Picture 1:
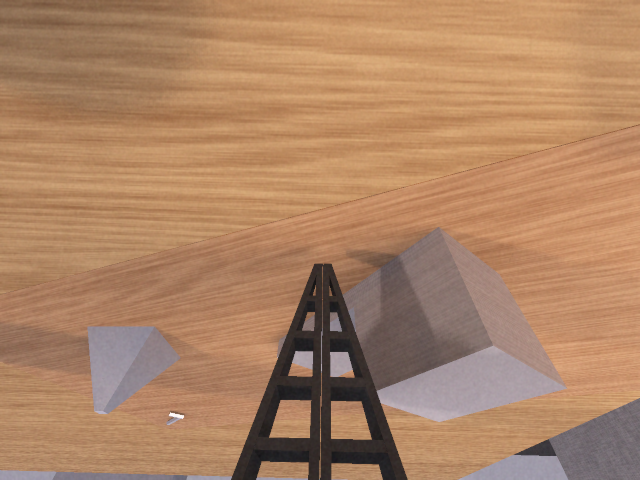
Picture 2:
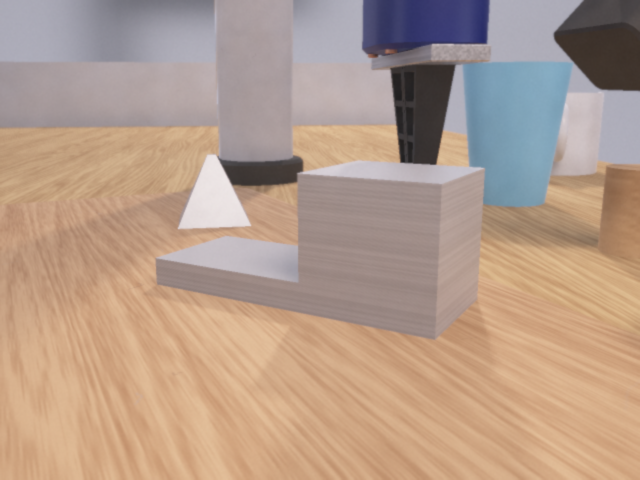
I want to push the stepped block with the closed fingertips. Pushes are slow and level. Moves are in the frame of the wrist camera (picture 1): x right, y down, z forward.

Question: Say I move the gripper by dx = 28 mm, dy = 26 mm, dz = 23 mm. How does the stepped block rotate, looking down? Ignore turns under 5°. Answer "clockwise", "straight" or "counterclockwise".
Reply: counterclockwise
